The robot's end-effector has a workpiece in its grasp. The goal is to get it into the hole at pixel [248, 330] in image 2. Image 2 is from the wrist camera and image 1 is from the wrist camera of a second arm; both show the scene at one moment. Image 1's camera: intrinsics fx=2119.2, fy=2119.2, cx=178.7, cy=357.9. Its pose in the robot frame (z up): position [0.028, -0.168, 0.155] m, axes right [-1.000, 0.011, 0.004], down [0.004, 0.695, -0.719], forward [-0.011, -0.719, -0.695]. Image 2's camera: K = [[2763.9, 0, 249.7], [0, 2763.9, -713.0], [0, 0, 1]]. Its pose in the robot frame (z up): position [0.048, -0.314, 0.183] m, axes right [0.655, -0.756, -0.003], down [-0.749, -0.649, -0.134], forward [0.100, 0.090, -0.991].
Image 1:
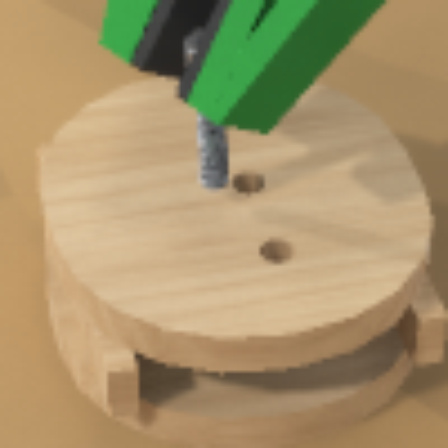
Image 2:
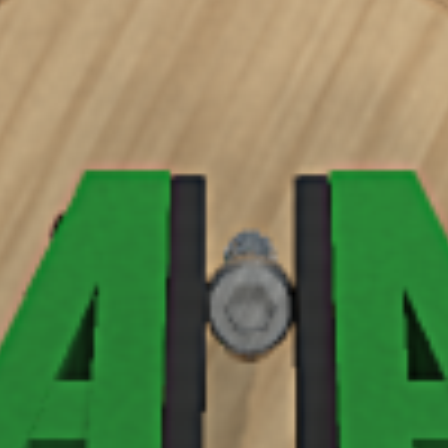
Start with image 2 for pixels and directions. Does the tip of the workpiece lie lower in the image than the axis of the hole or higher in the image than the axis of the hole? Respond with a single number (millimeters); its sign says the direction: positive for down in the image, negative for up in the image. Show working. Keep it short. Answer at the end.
Leading end at [250, 256], hole at [248, 330]
Gap along the axis ≈ 2.6 mm
Pushed straight in, it lands at [250, 247]
Its miss has a component of 83.7 px up in the image
Scale that way ≈ 17.87 px/mm
Offset = 83.7 / 17.87 = 4.7 mm
Answer: -4.7

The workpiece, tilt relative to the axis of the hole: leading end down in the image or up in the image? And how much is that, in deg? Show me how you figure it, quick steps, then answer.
Leading end at [250, 256]
10 mm back along its center line: [250, 283]
If it were straight, that would be at [249, 296]
The difference has a component of 12.2 px up in the image
At about 19.32 px/mm, that's 12.2 / 19.32 = 0.6 mm
Its rear end leans asin(0.6 / 10) = 3° that way, so its leading end points down in the image
Answer: Down, 3 degrees
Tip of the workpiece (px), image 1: [214, 181]
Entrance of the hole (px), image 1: [248, 182]
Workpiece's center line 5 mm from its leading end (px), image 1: [212, 144]
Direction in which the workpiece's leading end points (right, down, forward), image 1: [0.05, 0.69, 0.72]
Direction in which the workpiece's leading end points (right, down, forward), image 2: [0.00, 0.20, 0.98]
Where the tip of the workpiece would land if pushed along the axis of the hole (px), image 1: [214, 201]

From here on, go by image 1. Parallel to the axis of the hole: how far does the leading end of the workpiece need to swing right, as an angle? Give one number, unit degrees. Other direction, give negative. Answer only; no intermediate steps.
-3
